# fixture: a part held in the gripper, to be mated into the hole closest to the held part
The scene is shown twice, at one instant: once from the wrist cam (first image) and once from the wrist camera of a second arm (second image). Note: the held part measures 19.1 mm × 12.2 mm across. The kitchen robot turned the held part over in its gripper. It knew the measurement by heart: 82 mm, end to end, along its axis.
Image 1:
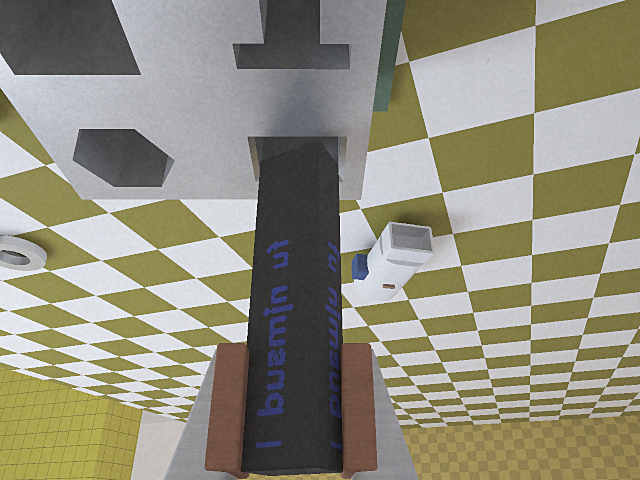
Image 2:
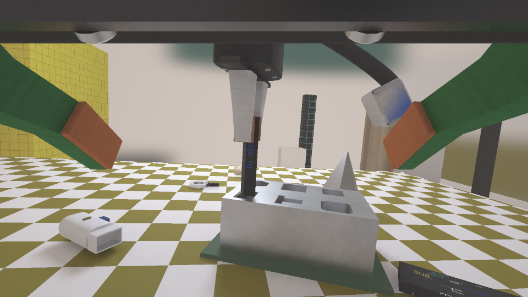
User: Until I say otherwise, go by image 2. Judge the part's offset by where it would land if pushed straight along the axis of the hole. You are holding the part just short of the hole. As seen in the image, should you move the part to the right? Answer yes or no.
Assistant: No
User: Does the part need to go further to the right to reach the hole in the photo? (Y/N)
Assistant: N
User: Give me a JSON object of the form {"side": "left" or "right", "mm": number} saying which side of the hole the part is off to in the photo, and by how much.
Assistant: {"side": "right", "mm": 1}
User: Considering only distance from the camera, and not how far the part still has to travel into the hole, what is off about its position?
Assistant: It is too close to the camera
